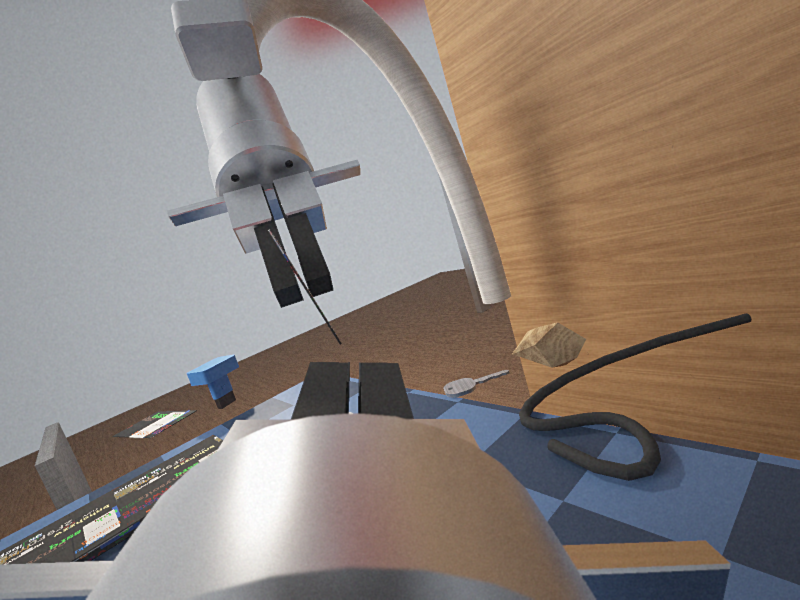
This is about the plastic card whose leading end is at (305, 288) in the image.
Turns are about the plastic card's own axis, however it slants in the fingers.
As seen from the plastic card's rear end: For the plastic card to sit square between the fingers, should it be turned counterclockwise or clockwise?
counterclockwise
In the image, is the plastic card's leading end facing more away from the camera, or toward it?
toward
